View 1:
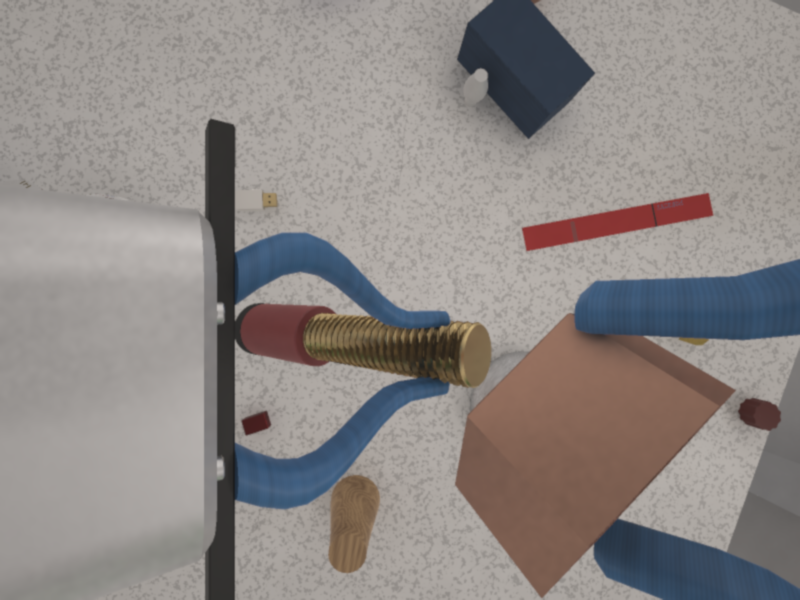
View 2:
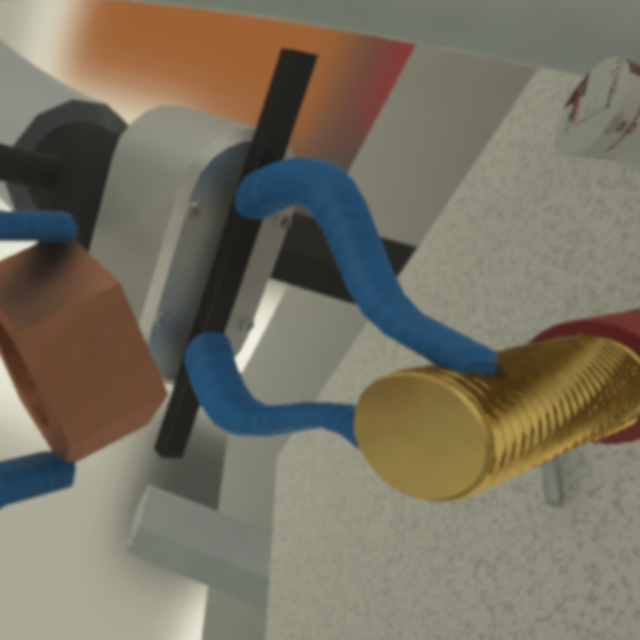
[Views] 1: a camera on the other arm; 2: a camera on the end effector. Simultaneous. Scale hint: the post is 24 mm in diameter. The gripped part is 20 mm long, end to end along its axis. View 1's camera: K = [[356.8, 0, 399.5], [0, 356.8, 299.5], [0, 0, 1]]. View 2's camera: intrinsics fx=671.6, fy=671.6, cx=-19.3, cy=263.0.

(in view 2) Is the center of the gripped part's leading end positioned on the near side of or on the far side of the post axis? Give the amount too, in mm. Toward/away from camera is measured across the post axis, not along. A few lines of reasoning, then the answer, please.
View 2: leading end at (107, 328), post at (415, 436)
View 1: leading end at (535, 399), post at (478, 355)
Let g be the gap along the axis, d the offset away from view 2's camera, and s the offset downward in view 2
s ≈ -29.9 mm
In view 2 it looks 41.4 mm out along the axis: 0.47 g + 0.86 d + 0.19 s = 41.4
In view 1 it looks 11.4 mm out along the axis: 0.9 g - 0.29 d + 0.33 s = 11.4
Solving: g = 35.1 mm, d = 35.6 mm
So: 35.6 mm to the far side

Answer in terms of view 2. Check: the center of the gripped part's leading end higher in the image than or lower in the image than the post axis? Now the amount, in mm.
29.9 mm higher

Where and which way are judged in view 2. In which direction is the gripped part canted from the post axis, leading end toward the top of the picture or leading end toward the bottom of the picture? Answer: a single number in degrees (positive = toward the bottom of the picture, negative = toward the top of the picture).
-16

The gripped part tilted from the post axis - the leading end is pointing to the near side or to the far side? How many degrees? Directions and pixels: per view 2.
28° to the near side
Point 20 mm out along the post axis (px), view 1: (535, 362)
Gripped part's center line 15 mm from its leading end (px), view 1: (608, 463)
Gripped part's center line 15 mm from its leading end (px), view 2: (43, 360)
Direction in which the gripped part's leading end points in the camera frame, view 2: [0.90, -0.42, 0.15]
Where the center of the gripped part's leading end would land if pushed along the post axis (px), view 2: (218, 317)
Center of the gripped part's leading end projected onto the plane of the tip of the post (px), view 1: (395, 373)

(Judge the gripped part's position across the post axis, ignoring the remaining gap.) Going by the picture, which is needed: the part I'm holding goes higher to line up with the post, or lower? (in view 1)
higher

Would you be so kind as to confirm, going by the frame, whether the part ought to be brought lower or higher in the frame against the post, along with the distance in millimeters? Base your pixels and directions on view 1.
Higher, 8.8 mm

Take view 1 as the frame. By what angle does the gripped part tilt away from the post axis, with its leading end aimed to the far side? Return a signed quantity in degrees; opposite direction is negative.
4

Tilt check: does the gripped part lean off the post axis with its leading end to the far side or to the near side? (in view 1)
Far side
